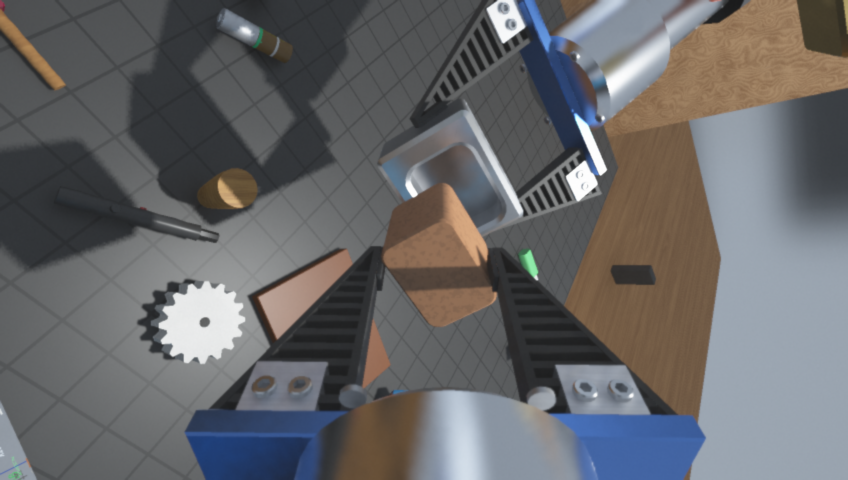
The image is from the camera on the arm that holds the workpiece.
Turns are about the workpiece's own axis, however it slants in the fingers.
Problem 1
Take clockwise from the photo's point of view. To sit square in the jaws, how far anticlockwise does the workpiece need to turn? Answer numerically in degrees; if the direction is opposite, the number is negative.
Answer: -32

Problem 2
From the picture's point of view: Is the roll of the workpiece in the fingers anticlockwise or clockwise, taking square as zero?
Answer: Anticlockwise
